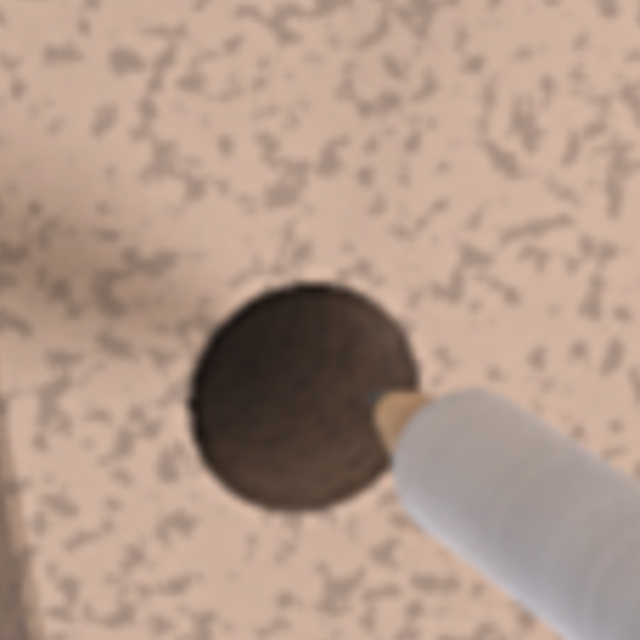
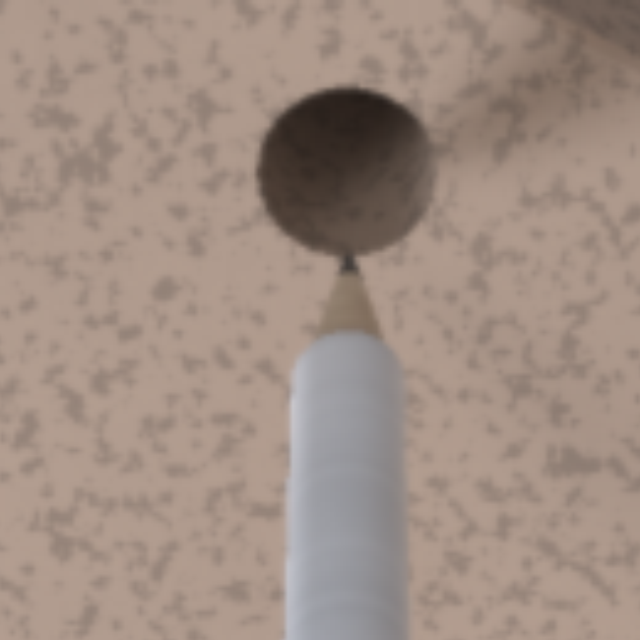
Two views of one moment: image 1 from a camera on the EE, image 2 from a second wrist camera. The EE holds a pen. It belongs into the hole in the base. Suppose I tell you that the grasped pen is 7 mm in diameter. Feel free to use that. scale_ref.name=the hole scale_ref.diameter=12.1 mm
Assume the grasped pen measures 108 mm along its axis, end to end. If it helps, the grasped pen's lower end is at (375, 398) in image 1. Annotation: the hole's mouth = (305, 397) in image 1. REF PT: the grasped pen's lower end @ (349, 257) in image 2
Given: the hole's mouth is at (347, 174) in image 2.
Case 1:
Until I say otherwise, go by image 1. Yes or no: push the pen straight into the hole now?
Yes. It's lined up and straight, so guide it straight in.

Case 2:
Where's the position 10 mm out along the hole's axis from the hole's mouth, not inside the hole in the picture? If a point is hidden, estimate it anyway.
(363, 440)

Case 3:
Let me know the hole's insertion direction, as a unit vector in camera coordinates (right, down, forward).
[-0.46, -0.12, 0.88]

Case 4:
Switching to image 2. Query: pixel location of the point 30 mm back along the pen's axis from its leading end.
(347, 538)

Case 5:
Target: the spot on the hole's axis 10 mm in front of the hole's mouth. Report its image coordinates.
(347, 255)

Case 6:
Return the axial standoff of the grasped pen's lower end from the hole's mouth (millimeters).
6.8 mm

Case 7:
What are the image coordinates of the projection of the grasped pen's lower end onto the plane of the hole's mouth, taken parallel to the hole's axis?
(349, 202)

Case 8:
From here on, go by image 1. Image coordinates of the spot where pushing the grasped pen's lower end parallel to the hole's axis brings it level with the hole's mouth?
(335, 370)

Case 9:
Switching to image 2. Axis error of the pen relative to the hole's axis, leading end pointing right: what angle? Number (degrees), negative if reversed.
0
